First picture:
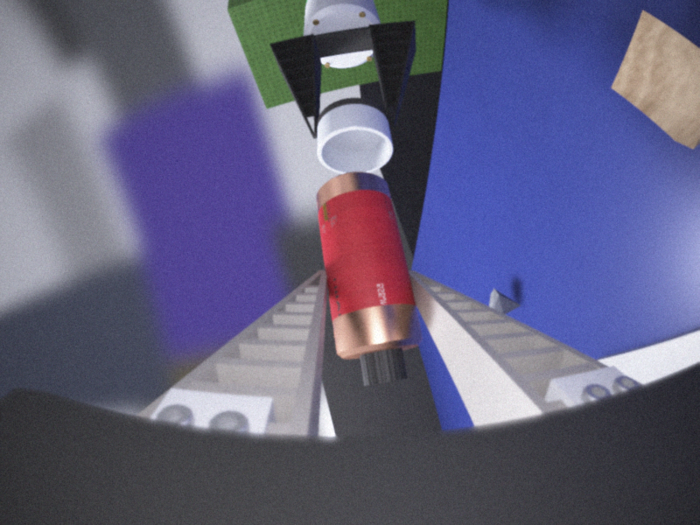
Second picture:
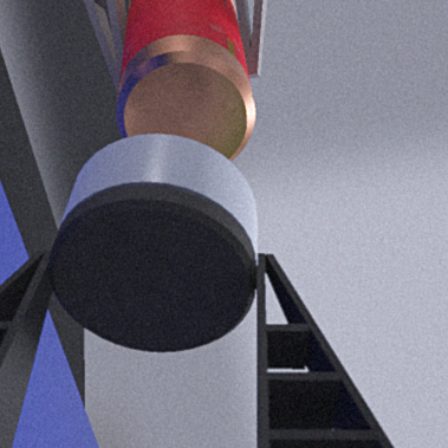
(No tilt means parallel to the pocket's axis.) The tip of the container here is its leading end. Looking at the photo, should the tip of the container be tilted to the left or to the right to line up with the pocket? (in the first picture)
To the right.
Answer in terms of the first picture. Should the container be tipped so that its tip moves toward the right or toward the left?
Its tip should move toward the right.
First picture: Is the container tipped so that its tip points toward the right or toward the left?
Its tip points toward the left.
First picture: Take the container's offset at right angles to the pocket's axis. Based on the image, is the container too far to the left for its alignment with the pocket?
Yes
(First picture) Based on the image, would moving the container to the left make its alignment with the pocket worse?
Yes
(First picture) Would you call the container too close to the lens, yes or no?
Yes
